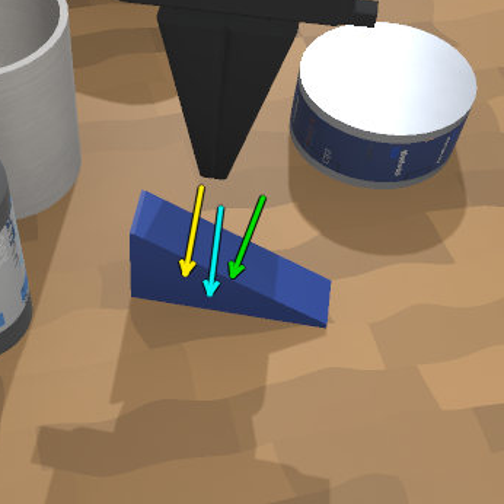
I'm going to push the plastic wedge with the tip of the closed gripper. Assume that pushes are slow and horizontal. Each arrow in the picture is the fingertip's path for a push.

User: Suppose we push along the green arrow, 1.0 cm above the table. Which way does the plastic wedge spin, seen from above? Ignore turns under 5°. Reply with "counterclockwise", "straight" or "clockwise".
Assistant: clockwise
